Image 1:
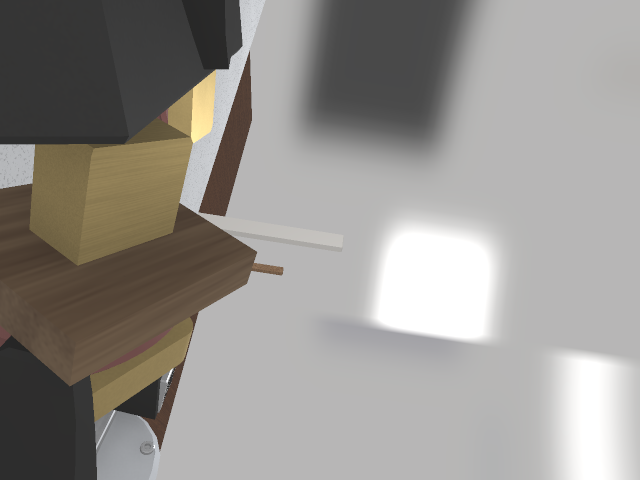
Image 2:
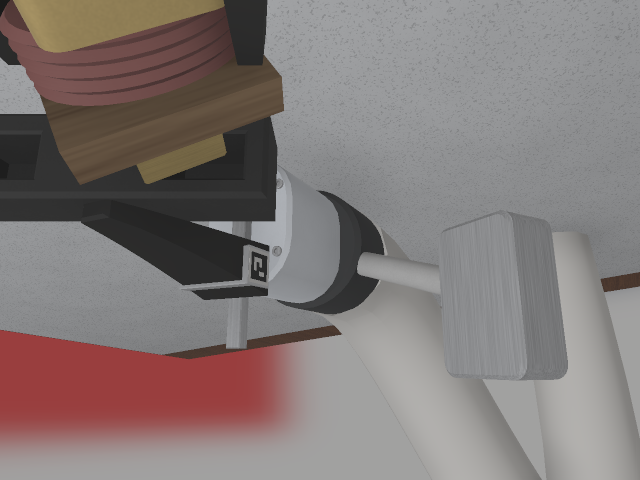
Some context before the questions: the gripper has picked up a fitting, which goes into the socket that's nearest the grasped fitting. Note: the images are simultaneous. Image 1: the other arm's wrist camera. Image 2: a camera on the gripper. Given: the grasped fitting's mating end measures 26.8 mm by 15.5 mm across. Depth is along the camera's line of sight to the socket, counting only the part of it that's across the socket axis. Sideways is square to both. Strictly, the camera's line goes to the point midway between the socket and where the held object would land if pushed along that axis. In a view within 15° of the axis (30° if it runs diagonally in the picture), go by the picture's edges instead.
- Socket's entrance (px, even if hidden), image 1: [95, 113]
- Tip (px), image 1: [122, 127]
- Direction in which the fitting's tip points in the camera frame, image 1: [0.33, -0.83, -0.44]
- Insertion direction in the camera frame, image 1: [0.00, -0.88, -0.48]
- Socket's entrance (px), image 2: [202, 154]
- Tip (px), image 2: [179, 154]
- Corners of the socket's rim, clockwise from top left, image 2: [164, 132], [244, 132], [242, 177], [159, 177]
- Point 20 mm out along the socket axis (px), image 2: [185, 125]
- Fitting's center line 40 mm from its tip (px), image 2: [140, 42]
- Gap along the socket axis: 4.5 mm
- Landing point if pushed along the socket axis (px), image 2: [183, 160]
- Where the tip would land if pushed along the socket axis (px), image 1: [118, 105]
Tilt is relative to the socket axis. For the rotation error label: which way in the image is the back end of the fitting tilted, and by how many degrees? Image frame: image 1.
Left, 18°
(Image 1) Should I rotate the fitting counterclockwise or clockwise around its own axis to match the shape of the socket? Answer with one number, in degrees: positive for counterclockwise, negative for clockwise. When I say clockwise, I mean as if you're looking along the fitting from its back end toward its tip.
-29
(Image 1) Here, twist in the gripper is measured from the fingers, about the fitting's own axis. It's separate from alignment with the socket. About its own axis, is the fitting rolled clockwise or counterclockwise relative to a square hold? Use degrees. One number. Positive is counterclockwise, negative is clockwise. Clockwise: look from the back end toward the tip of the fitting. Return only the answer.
29
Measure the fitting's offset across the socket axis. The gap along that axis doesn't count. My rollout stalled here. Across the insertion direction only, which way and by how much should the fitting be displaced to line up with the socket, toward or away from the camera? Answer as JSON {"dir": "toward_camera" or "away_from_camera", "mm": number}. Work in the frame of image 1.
{"dir": "toward_camera", "mm": 4.9}
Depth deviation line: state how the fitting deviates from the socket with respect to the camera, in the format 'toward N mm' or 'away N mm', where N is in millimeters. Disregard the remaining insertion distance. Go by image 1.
away 4.9 mm
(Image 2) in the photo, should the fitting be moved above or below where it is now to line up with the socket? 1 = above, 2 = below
1
